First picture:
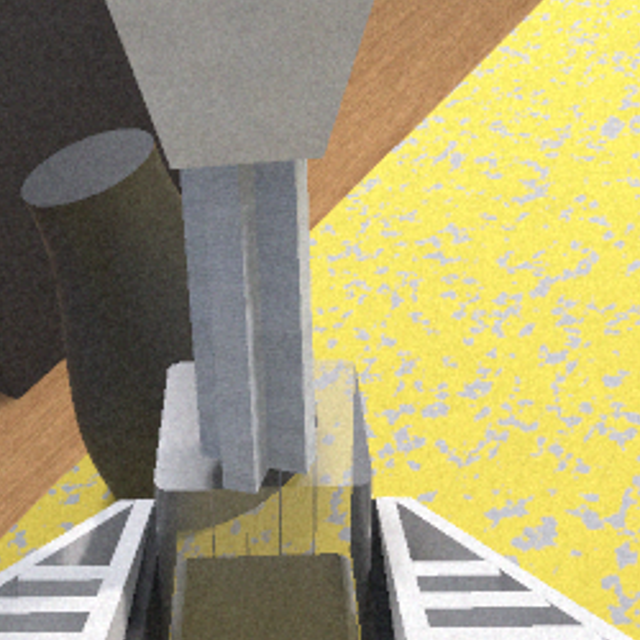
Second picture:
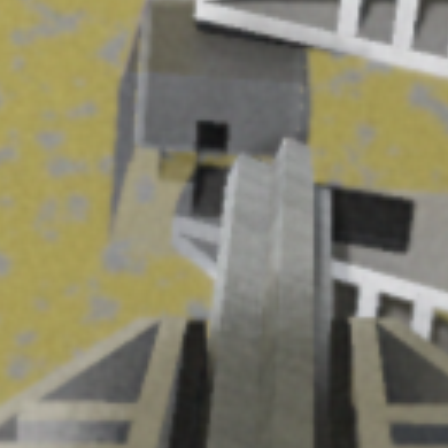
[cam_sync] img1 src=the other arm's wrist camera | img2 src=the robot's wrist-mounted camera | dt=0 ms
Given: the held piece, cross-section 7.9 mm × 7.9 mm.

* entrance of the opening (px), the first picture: (263, 418)
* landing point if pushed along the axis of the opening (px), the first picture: (258, 467)
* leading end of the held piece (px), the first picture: (258, 454)
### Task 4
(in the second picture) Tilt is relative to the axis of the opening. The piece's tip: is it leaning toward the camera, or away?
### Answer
toward
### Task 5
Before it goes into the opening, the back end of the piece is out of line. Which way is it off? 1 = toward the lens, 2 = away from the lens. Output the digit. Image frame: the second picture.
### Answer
2
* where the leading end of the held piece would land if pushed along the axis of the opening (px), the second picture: (278, 178)
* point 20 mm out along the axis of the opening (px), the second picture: (194, 297)
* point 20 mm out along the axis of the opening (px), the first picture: (260, 180)
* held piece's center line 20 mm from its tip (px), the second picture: (271, 326)
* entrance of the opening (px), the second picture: (209, 169)
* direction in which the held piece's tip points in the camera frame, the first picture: [0.03, 0.95, 0.33]
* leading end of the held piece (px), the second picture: (278, 184)
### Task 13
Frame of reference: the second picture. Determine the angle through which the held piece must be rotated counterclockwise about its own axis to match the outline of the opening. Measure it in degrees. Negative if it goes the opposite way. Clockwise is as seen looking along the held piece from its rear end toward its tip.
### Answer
20
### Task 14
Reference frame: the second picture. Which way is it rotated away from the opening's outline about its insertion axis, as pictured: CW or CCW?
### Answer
CW
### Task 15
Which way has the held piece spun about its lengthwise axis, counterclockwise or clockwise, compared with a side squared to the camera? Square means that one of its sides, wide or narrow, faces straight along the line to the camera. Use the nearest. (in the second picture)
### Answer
clockwise
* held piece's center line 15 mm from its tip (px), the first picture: (248, 267)
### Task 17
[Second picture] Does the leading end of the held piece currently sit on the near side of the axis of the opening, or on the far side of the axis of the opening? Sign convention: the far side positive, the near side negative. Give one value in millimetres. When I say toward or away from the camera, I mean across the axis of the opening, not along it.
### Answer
0
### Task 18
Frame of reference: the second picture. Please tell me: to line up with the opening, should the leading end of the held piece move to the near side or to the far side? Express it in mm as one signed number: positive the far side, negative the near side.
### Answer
0
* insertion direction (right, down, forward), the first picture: [-0.01, 0.94, 0.34]
